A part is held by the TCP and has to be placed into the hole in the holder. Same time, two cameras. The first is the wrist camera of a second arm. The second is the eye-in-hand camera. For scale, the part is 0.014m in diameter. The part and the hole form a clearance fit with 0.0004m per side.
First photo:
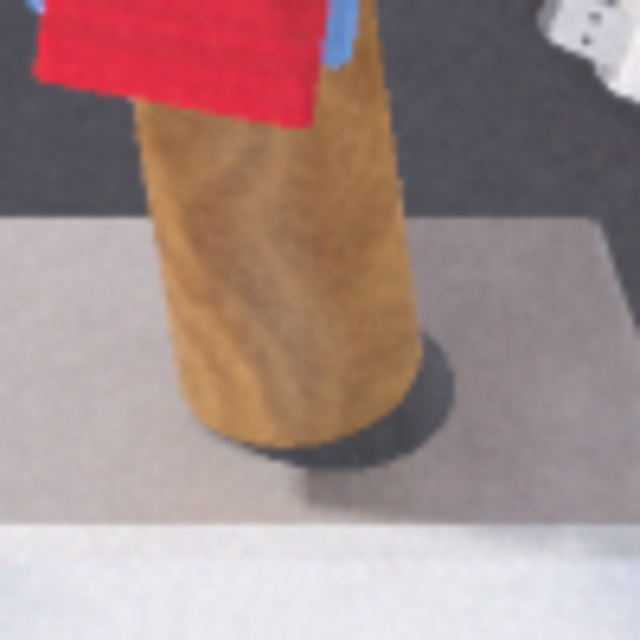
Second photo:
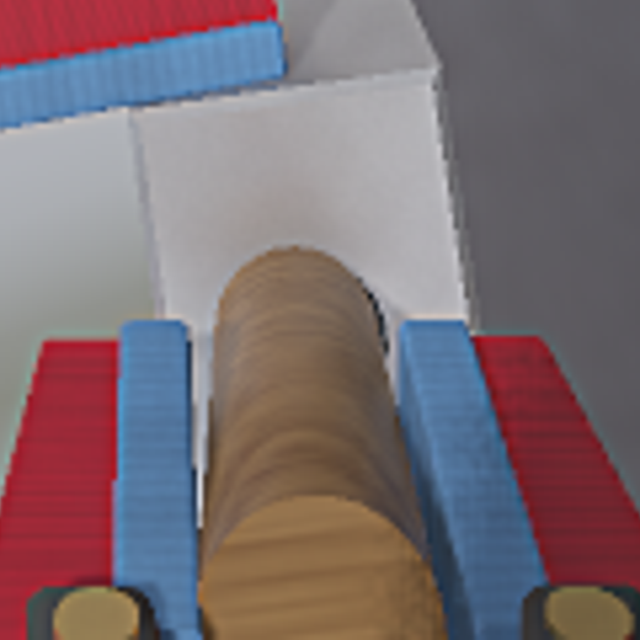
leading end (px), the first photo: [297, 354]
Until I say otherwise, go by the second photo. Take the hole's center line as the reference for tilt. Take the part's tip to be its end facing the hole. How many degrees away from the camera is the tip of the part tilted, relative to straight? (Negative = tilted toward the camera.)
8°
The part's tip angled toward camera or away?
away
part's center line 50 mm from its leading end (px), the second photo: [316, 591]
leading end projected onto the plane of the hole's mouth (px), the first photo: [297, 379]
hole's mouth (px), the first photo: [323, 375]
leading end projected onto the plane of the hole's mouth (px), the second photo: [295, 327]
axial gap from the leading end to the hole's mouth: 1.6 mm
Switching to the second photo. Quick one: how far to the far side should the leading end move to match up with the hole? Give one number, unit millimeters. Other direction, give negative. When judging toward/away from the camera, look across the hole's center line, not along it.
1.5
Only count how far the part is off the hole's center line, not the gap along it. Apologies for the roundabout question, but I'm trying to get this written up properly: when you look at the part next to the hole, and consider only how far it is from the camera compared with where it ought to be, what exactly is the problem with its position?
It's too close to the camera
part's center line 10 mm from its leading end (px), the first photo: [273, 194]
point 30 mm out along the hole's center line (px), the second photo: [327, 542]
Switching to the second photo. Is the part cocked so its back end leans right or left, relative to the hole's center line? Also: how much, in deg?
left, 1 degree
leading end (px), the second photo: [296, 335]
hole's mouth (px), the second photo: [302, 344]
